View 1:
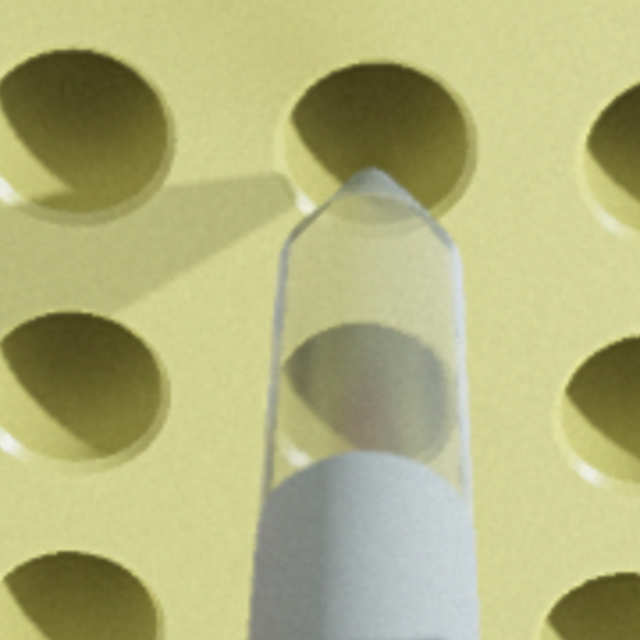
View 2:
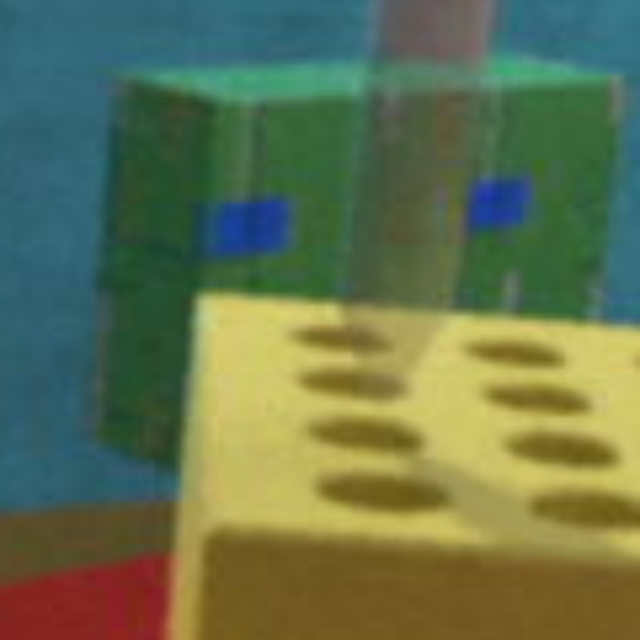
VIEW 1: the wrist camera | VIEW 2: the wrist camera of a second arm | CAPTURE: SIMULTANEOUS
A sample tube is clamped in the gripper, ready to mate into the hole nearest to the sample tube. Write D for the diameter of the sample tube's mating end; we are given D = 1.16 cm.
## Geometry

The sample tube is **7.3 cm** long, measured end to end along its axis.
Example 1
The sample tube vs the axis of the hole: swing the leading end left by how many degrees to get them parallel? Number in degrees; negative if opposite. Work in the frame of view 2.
-2
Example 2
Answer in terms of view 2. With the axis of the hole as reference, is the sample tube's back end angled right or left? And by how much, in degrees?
2° right
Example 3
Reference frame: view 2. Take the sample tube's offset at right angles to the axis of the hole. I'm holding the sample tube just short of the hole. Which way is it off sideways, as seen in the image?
Right.
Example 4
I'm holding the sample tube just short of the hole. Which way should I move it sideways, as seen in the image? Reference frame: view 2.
Left.
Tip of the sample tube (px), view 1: (370, 187)
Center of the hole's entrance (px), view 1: (376, 149)
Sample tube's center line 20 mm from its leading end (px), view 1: (367, 365)
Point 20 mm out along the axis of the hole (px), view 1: (378, 310)
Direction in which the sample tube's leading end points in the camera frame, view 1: [0.01, -0.40, 0.92]
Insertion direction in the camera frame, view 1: [0.00, -0.38, 0.93]
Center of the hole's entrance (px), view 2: (366, 433)
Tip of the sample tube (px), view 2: (379, 402)
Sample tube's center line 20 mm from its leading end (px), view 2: (404, 210)
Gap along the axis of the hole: 3.4 mm
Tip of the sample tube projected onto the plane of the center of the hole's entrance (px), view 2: (376, 434)
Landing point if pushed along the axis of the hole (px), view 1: (370, 162)
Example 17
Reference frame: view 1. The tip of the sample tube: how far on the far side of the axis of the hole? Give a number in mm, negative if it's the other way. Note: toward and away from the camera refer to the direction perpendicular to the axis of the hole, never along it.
+1.0
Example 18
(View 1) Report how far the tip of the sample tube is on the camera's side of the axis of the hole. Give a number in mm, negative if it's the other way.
-1.0
